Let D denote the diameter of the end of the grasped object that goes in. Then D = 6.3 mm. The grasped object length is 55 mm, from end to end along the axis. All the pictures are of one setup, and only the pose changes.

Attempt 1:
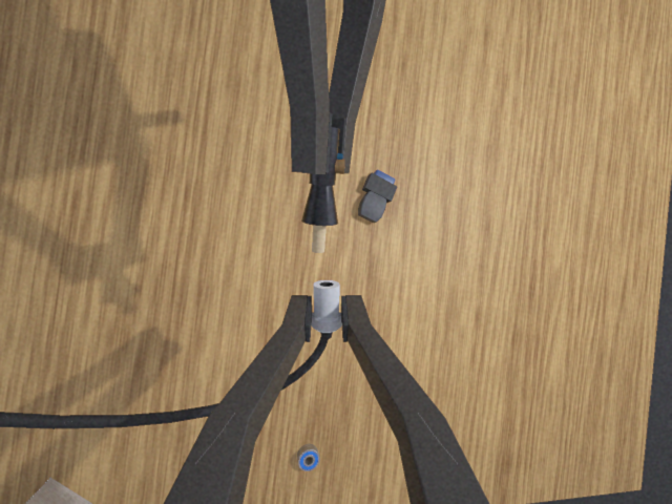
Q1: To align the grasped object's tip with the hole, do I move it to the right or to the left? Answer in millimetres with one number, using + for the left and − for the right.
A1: -4

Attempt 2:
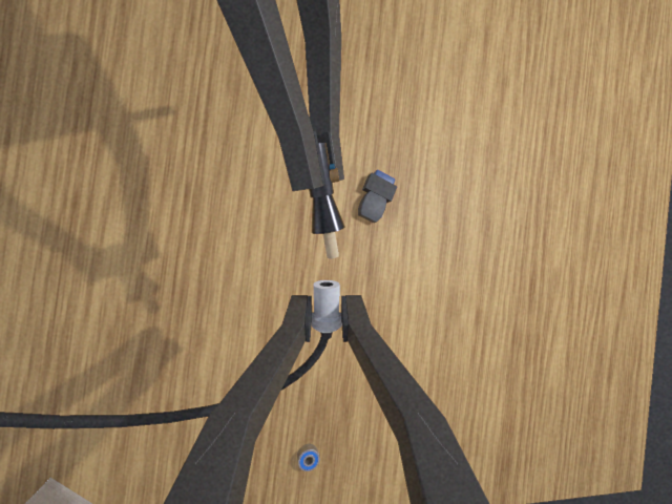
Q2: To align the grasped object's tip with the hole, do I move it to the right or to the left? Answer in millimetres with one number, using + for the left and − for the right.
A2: +3

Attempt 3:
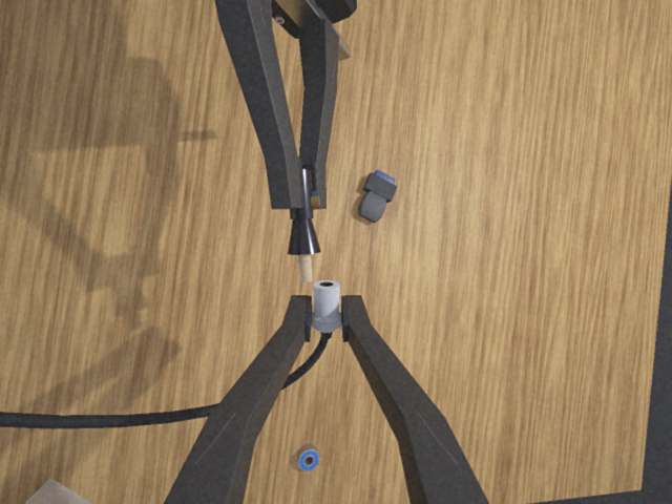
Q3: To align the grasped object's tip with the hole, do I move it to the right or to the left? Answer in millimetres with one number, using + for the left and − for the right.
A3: -10
